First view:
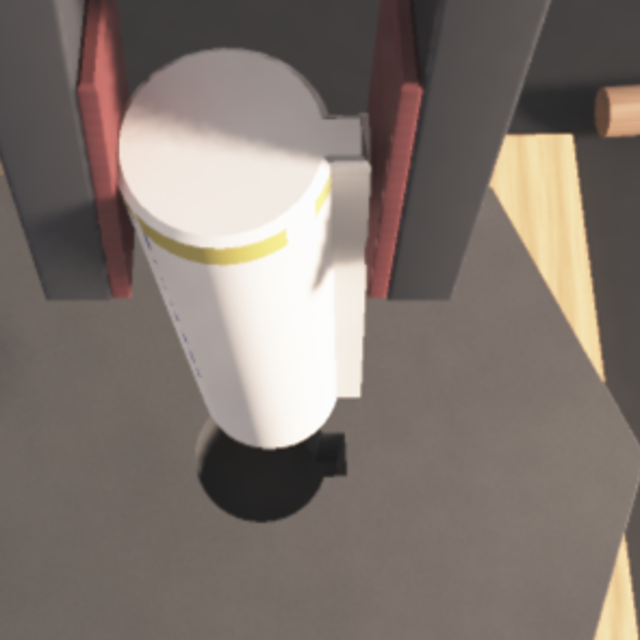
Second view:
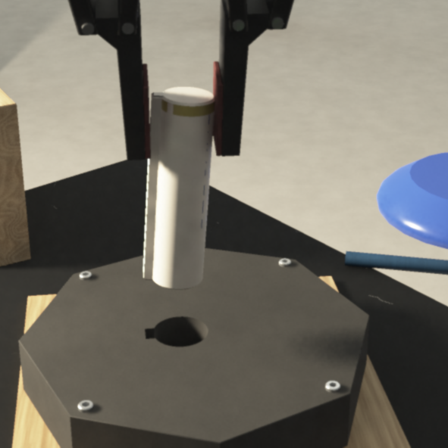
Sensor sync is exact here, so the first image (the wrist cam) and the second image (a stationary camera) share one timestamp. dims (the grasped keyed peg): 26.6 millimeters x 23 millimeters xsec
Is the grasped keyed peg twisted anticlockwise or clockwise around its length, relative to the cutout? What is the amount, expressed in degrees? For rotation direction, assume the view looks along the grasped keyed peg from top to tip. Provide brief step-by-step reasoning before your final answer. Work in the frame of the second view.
Across its tip, its midline runs from (149, 277) to (204, 278)
Matched to the cutout, that would run from (149, 277) to (204, 277)
So it's rolled about 2° clockwise
Answer: Clockwise, 2°
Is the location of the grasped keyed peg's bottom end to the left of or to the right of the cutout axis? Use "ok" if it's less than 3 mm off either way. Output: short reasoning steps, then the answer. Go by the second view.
Tip at (177, 277), cutout at (180, 331)
Gap along the axis ≈ 31.7 mm
Pushed straight in, it lands at (178, 337)
Its miss has a component of 2.2 px to the left
Scale that way ≈ 2.15 px/mm
Offset = 2.2 / 2.15 = 1.0 mm
Answer: ok
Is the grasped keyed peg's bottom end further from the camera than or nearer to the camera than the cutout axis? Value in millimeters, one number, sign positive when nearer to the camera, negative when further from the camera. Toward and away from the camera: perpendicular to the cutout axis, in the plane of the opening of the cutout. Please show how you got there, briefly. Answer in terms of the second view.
The second view: tip at (177, 277), cutout at (180, 331)
The first view: tip at (270, 383), cutout at (261, 456)
Let g be the gap along the axis, d the offset away from the second view's camera, and s the offset to the right in the second view
s ≈ -1.0 mm
In the second view it looks 23.7 mm out along the axis: 0.84 g + 0.55 d = 23.7
In the first view it looks 12.5 mm out along the axis: 0.24 g - 0.97 d = 12.5
Solving: g = 31.5 mm, d = -5.1 mm
Answer: 5.1
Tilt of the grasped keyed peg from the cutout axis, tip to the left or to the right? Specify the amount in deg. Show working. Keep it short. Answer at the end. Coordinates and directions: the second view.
Tip at (177, 277)
50 mm back along its center line: (183, 176)
If it were straight, that would be at (174, 176)
The difference has a component of 8.6 px to the right
At about 2.33 px/mm, that's 8.6 / 2.33 = 3.7 mm
Its top leans asin(3.7 / 50) = 4° that way, so its tip points to the left
Answer: Left, 4°
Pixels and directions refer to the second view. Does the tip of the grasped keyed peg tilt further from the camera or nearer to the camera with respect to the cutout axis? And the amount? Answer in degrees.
Nearer, 1°
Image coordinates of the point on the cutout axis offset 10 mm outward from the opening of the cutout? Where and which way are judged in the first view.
(261, 444)
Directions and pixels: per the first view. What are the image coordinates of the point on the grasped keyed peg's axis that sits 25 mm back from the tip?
(260, 336)
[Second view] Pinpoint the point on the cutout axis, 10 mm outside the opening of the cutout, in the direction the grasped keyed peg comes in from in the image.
(180, 313)
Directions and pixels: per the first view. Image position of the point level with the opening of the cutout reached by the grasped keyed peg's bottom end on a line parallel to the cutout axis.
(267, 431)
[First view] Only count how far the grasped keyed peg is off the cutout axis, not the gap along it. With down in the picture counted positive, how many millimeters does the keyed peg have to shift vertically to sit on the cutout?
5.1 mm
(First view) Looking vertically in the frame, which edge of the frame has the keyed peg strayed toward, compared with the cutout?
The top edge
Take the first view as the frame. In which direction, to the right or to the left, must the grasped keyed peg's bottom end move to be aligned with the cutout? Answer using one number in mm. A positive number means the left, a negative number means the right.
1.3
